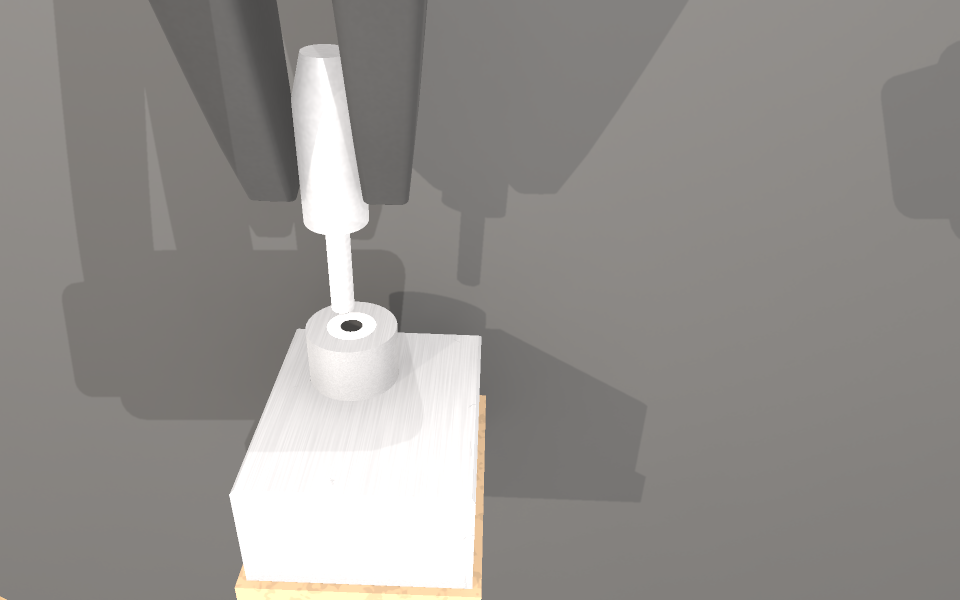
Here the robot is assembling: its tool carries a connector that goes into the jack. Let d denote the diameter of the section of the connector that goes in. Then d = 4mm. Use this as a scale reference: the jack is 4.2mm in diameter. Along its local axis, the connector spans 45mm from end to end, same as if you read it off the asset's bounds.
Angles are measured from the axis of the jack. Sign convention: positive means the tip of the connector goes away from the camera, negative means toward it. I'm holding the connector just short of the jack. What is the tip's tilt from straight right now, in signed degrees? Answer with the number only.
2
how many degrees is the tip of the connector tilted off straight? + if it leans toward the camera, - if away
-2°
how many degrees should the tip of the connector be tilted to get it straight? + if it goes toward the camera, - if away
+2°
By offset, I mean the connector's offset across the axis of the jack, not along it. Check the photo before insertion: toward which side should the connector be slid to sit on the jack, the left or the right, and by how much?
The right, 1 mm
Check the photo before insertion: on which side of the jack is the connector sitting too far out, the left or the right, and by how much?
The left, 1 mm
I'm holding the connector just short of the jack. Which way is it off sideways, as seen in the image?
Left.
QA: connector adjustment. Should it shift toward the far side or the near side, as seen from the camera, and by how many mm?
Far side, 8 mm
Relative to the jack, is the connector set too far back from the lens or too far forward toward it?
Too far forward toward the lens, 8 mm.
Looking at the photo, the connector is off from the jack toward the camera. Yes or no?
Yes
